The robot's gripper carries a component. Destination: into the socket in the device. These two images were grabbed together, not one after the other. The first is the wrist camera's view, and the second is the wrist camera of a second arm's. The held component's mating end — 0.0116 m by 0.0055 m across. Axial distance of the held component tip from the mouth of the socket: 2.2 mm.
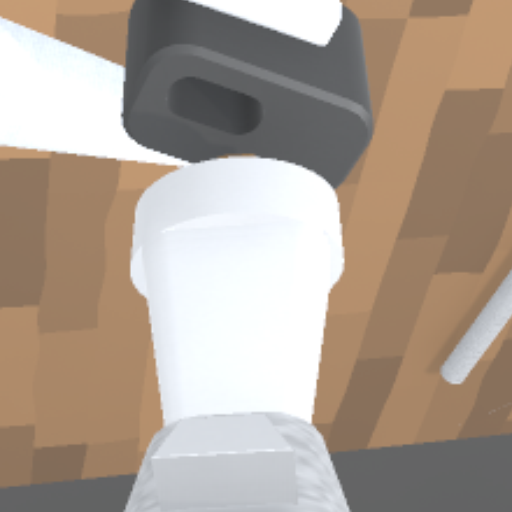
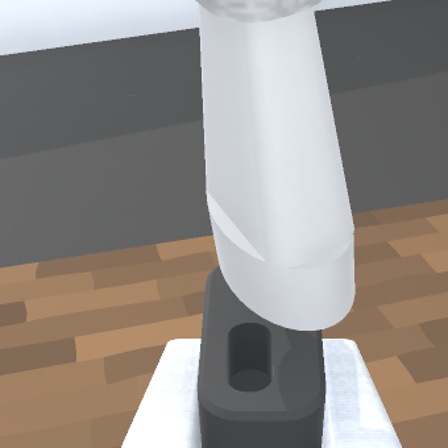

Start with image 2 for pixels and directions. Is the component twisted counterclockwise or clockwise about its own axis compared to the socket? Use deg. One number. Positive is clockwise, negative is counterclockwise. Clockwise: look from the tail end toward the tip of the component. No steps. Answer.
-28.8
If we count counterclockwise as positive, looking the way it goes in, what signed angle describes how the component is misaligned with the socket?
28.8°
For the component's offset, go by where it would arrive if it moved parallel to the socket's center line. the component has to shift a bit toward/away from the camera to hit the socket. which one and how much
toward, 6 mm
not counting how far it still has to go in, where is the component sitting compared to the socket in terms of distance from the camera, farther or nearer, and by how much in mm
farther, 6 mm
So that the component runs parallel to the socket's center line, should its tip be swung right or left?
left
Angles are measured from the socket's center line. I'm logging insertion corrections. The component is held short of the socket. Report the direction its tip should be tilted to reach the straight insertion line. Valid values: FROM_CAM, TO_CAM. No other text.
TO_CAM
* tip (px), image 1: x=236, y=162
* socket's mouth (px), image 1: x=215, y=106
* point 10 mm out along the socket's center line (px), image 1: x=215, y=157
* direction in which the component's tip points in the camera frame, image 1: [-0.01, -0.63, 0.77]
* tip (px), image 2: x=289, y=316
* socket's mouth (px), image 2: x=249, y=355
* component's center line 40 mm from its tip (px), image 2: x=263, y=85
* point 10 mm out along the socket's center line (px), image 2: x=248, y=306
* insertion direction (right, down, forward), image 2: [0.00, 0.80, 0.61]
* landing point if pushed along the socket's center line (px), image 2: x=289, y=326
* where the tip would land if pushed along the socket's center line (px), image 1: x=236, y=151
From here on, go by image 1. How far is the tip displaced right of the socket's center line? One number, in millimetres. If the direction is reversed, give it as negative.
3
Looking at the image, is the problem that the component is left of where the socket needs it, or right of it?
It's right of it.
